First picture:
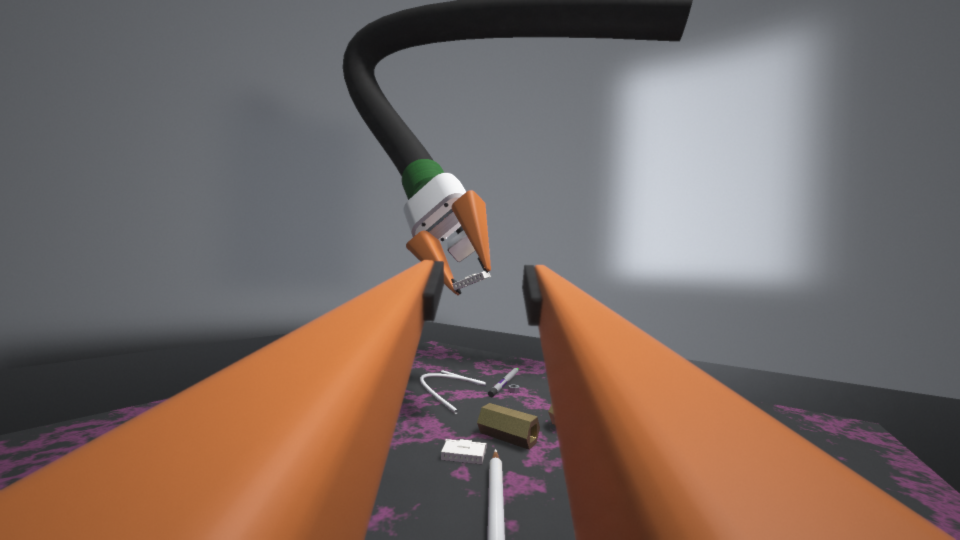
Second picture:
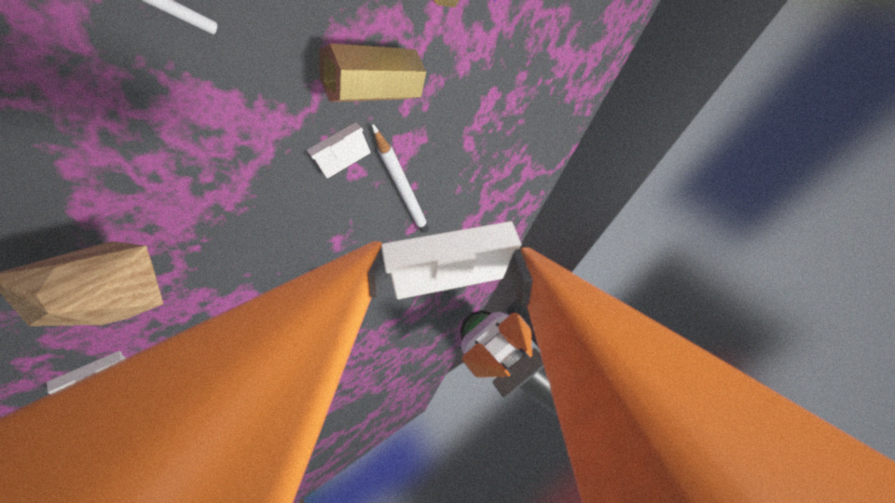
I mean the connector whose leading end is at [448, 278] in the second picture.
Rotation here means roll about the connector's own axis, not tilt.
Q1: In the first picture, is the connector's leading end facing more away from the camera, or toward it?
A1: Toward

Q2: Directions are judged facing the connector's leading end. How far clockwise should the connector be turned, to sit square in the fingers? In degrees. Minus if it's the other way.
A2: -16

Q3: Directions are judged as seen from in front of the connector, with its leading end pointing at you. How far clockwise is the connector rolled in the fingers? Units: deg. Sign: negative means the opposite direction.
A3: +16

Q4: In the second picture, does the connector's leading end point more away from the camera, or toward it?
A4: Away
